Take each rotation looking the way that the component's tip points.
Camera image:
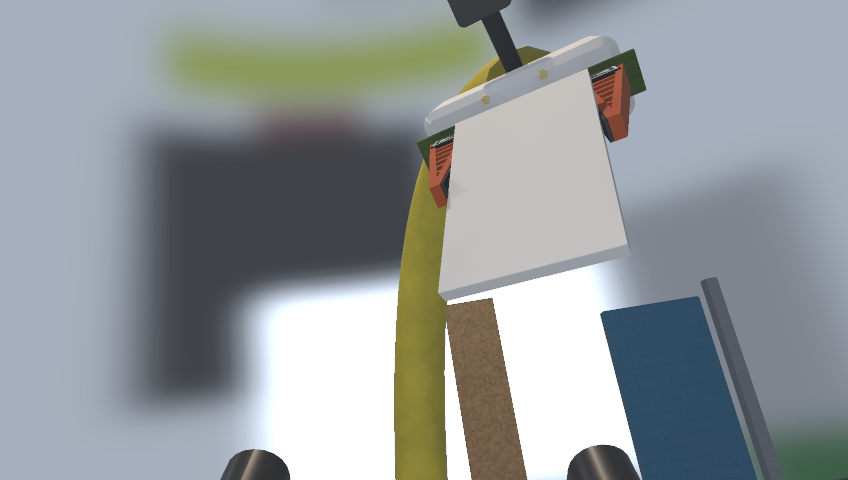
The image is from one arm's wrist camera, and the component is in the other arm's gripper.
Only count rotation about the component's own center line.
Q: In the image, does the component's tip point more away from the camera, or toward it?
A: toward

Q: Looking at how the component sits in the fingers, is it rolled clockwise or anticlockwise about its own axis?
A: clockwise

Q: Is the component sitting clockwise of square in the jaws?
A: yes
